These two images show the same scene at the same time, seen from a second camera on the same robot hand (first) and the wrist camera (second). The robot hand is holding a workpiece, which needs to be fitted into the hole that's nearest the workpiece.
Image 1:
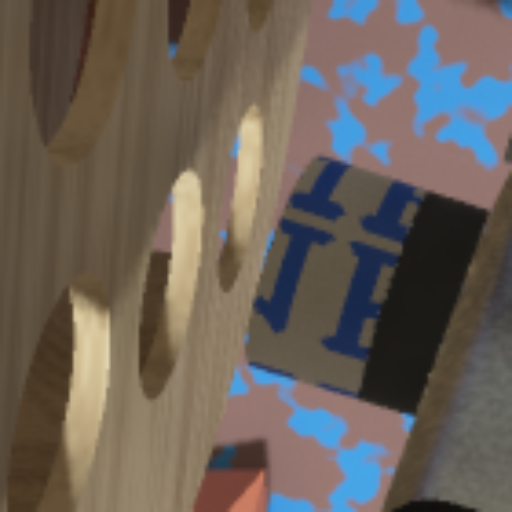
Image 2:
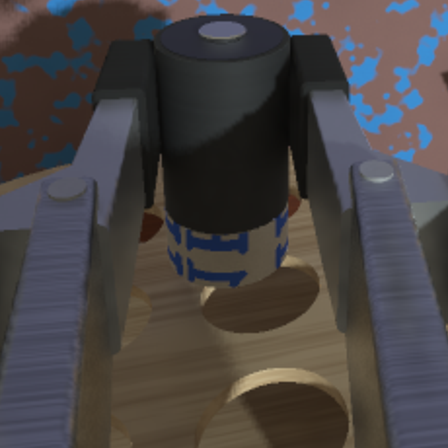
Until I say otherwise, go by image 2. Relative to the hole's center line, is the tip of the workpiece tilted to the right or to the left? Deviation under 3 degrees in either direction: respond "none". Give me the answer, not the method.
Left
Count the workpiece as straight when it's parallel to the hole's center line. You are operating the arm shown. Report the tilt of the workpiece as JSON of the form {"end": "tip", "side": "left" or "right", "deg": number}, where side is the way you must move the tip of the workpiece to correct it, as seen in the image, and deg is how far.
{"end": "tip", "side": "right", "deg": 7}
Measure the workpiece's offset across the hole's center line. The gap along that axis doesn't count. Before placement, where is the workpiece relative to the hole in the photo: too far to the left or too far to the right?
It's too far to the left.
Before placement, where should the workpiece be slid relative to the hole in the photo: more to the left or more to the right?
It should be slid more to the right.
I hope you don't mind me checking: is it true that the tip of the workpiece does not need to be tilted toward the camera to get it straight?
No
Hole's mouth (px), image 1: (172, 284)
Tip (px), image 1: (284, 260)
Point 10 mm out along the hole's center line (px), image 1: (261, 299)
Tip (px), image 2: (228, 248)
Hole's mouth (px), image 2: (260, 290)
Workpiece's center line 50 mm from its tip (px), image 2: (222, 35)
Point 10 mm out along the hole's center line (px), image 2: (253, 252)
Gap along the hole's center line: 12.1 mm
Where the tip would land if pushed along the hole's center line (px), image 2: (237, 294)
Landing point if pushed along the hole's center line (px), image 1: (176, 242)
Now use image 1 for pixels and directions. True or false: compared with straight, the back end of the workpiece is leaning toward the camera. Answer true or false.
true
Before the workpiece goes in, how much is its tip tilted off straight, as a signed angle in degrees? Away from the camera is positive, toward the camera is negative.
+2°
